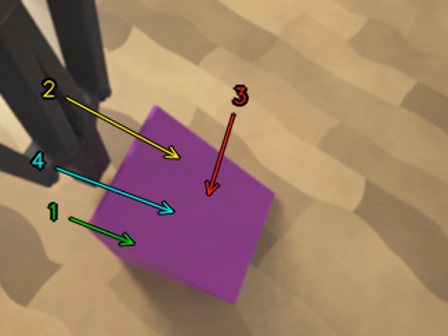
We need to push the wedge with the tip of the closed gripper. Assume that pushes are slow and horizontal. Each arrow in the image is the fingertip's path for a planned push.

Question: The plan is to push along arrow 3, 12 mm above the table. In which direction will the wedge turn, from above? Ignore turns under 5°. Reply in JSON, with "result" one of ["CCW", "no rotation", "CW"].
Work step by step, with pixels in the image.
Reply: The push goes from [233, 114] to [208, 193].
In the image, it goes mostly down.
The center of mass is at [179, 207].
The push's line passes right of the center of mass.
Pushing down, right of the center of mass, turns it clockwise.
Answer: {"result": "CW"}
